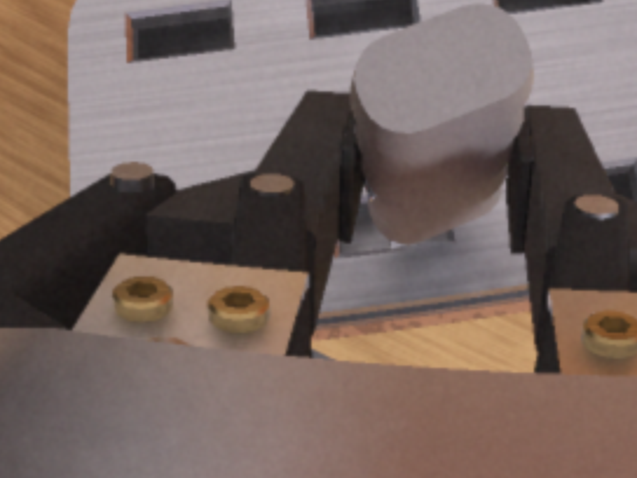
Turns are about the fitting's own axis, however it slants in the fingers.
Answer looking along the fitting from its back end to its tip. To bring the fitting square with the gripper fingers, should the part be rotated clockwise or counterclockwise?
clockwise

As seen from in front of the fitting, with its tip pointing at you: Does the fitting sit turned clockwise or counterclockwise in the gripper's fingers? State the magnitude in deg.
clockwise, 27°

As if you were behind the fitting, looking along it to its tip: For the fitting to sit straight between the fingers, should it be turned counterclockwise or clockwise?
clockwise

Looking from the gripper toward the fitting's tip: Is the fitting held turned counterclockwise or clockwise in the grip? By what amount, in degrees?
counterclockwise, 27°
